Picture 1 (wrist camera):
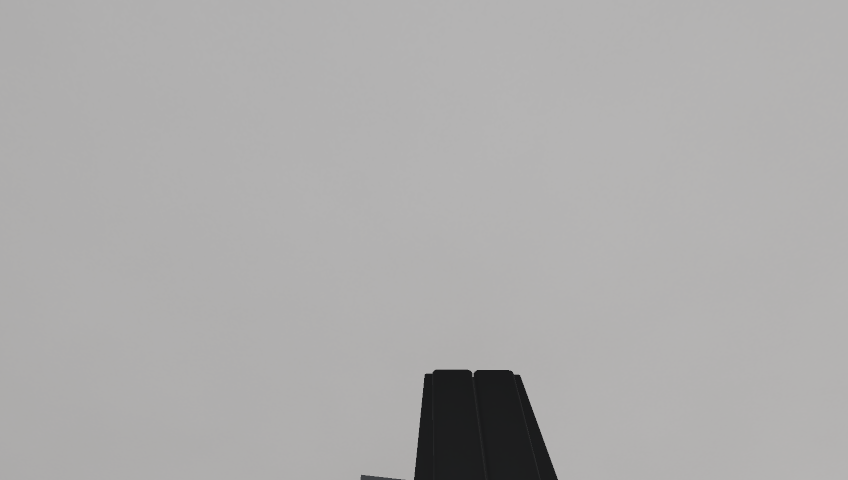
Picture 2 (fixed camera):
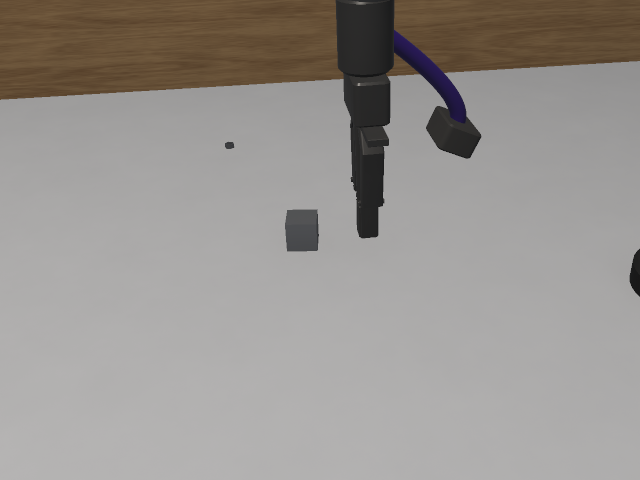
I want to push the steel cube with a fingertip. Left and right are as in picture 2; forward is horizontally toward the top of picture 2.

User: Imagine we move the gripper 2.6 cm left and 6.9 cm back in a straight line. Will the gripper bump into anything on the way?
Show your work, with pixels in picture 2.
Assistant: Path of the gripper's tip: [367, 232] to [340, 276]
Height above the table: 1.4 cm to 1.4 cm
Nothing is in the way.
Answer: No.
